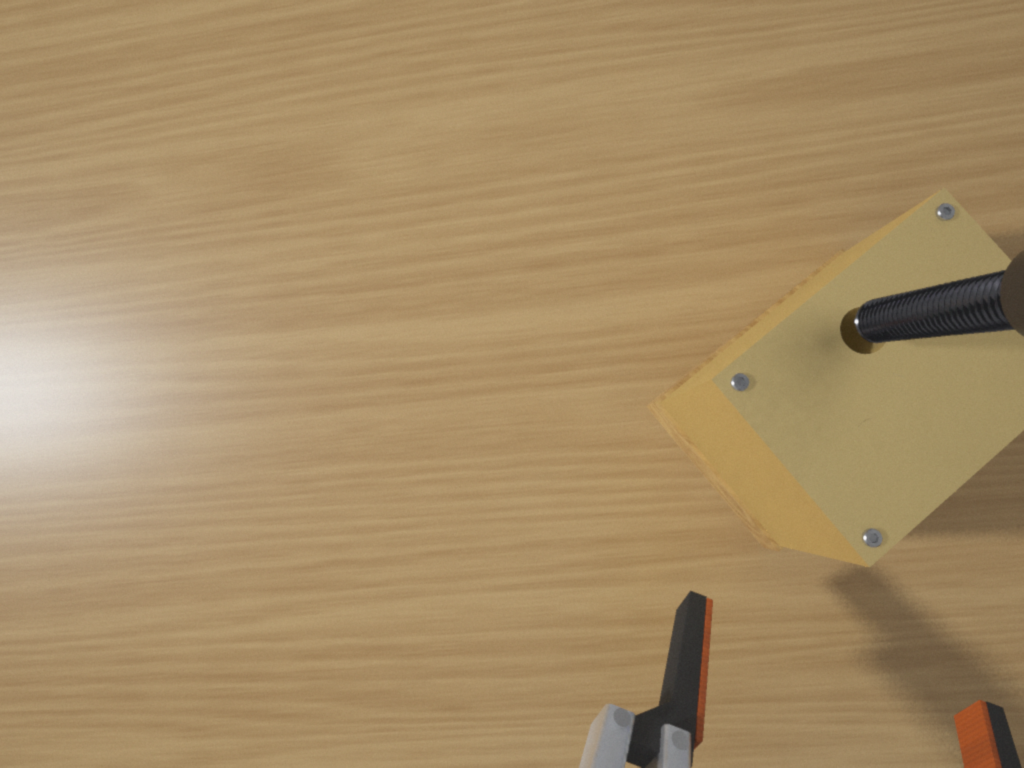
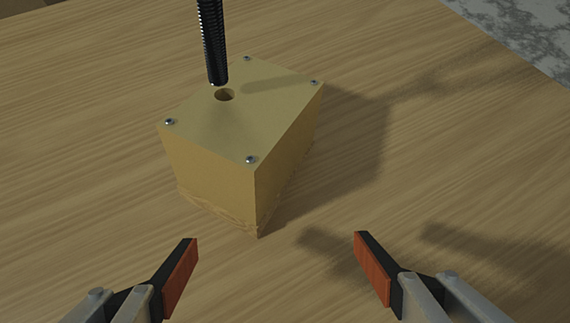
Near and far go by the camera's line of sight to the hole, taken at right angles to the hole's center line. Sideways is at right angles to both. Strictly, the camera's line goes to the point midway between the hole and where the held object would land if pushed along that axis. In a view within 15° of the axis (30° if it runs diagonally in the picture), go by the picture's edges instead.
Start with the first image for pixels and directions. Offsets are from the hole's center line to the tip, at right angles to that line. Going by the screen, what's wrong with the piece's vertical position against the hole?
It's high
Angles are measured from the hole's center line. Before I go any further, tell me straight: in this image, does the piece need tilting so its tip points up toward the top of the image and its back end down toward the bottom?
No
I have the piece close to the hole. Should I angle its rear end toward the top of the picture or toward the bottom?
Top
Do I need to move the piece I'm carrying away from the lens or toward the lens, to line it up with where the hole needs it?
I need to move it away from the lens.
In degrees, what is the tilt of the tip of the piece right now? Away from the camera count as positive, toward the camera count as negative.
+3.4°
